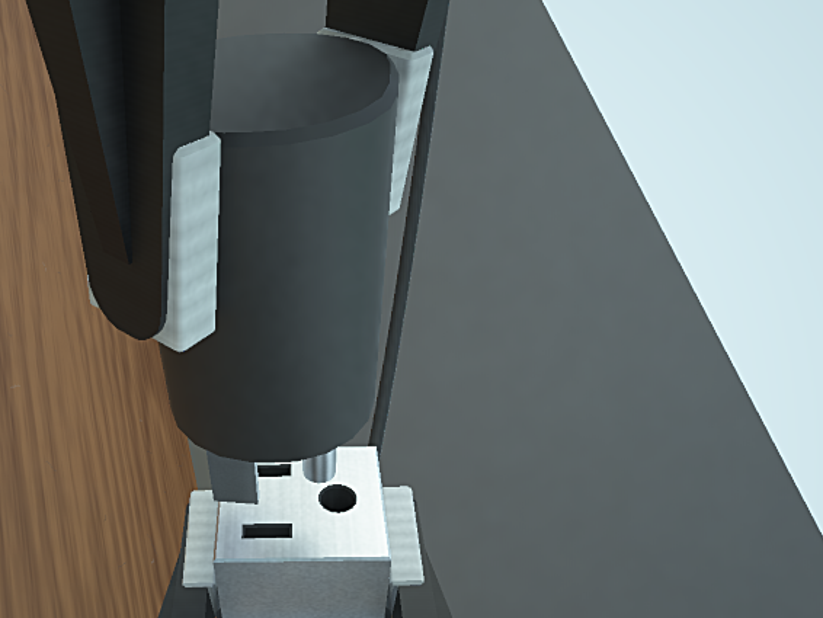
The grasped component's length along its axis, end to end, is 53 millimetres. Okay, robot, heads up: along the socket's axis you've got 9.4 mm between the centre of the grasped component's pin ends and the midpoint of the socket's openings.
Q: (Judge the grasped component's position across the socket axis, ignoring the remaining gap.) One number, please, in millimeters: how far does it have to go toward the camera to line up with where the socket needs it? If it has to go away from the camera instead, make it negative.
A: -2.8 mm

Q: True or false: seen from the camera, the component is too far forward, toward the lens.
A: True

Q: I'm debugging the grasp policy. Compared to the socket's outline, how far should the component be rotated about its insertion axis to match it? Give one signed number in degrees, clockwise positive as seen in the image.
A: -7°

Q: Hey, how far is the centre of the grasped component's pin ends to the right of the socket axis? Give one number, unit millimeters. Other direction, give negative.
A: -3.1

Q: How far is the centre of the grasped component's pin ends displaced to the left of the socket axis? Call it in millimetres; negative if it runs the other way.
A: 3.1

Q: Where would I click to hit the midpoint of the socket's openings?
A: (300, 498)

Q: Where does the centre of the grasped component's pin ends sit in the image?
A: (278, 470)

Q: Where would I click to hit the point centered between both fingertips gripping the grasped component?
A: (263, 252)

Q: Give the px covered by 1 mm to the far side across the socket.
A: 4.7

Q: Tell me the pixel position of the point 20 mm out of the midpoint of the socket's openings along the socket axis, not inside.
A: (298, 402)

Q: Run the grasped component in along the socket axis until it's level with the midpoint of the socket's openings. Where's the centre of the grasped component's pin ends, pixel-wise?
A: (281, 512)

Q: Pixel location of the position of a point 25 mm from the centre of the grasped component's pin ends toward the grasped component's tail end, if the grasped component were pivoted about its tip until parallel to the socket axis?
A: (271, 327)
